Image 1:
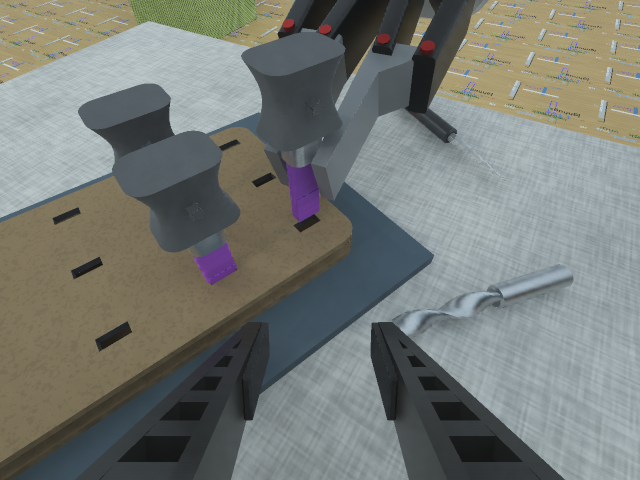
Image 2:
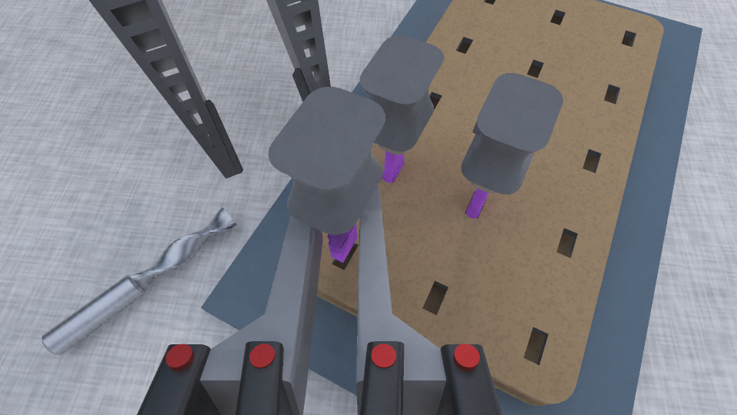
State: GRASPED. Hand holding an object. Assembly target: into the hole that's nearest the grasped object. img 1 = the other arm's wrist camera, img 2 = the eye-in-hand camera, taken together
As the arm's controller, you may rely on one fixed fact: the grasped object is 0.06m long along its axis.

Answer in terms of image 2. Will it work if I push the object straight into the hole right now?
Yes. It's lined up and straight, so guide it straight in.
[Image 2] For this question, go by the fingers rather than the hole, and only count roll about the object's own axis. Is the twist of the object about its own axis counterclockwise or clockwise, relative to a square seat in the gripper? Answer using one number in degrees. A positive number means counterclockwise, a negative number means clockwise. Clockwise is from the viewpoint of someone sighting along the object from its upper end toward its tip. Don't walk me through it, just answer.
-27
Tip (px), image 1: (306, 213)
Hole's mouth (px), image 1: (307, 222)
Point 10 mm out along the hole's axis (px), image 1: (305, 205)
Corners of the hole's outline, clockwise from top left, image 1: (293, 225), (313, 213), (320, 220), (300, 232)
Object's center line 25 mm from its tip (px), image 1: (302, 163)
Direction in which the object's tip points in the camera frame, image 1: [0.02, 0.62, 0.79]
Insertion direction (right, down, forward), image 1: [0.02, 0.62, 0.79]
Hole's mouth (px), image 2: (345, 254)
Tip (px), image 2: (344, 248)
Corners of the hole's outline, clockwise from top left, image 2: (346, 239), (358, 244), (344, 270), (331, 264)
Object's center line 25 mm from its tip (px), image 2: (339, 213)
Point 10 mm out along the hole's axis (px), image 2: (343, 242)
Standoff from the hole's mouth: 6 mm
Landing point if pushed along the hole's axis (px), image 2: (345, 254)
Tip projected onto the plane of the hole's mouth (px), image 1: (307, 222)
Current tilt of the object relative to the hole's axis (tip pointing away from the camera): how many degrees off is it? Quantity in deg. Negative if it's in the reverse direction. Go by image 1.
0
